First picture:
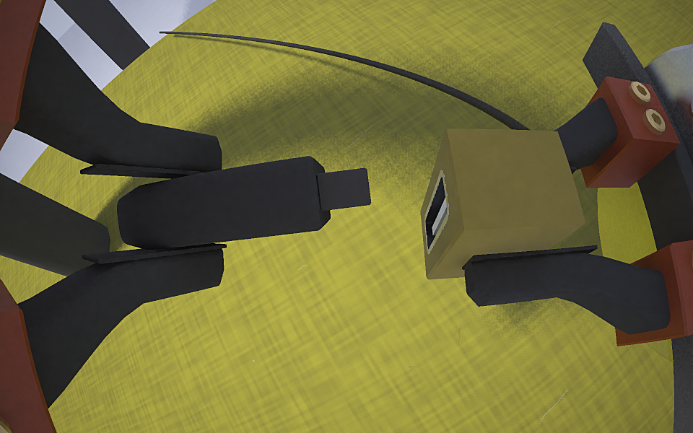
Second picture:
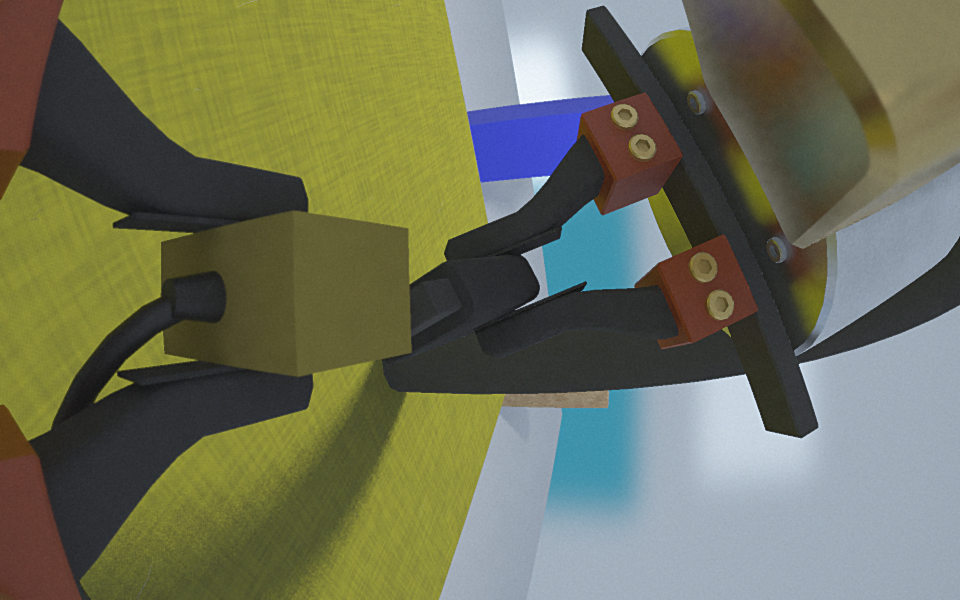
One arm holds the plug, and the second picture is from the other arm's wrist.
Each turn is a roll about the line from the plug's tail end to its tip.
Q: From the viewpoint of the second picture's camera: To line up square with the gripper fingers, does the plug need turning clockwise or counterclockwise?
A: clockwise
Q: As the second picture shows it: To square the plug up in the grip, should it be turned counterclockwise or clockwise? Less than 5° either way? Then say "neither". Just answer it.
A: neither
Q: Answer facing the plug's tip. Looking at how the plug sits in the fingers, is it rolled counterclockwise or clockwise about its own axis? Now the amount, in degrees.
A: counterclockwise, 2°
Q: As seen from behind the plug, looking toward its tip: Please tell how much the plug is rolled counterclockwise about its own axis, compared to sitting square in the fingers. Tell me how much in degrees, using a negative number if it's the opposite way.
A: -2
